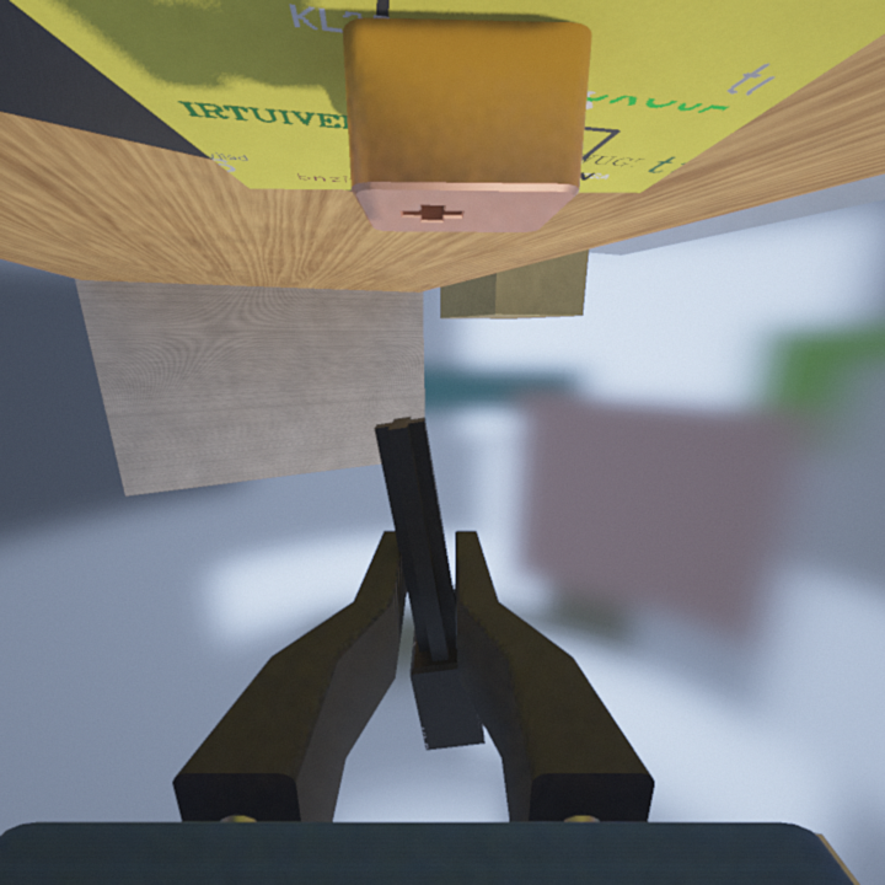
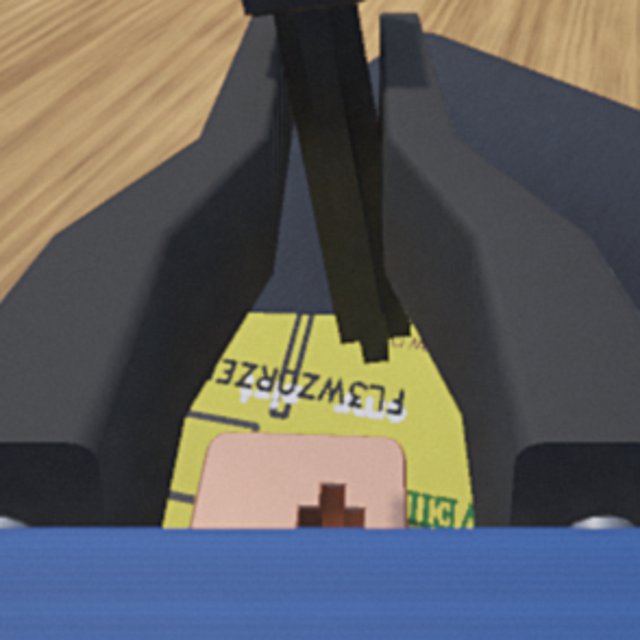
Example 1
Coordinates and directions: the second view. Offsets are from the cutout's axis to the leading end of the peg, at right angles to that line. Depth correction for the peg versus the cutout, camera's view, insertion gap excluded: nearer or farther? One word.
nearer

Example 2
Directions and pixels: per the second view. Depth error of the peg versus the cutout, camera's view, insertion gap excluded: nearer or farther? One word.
farther

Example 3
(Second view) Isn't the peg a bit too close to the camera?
No

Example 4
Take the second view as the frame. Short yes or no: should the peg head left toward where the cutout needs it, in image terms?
Yes

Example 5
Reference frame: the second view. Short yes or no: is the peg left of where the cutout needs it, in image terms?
No

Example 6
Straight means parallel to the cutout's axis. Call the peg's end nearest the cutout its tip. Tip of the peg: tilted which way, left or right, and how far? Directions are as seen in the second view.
9° to the right
